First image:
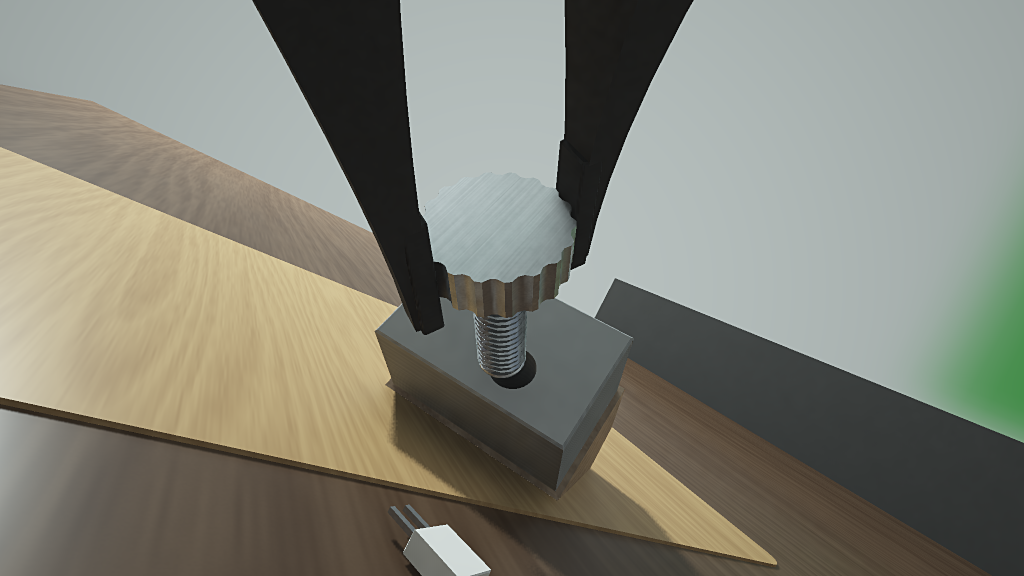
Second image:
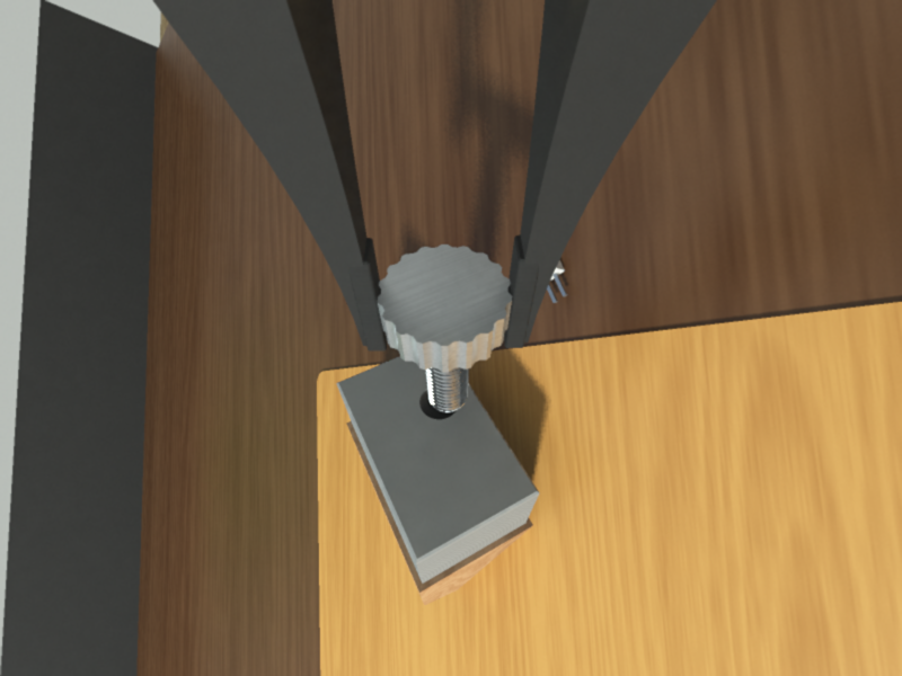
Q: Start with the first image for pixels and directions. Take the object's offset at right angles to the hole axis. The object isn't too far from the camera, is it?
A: No, it isn't.
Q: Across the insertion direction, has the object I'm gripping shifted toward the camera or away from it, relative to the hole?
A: It has shifted toward the camera.
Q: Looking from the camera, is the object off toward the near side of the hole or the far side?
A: Near side
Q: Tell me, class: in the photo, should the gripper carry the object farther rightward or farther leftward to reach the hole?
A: It should carry it farther rightward.
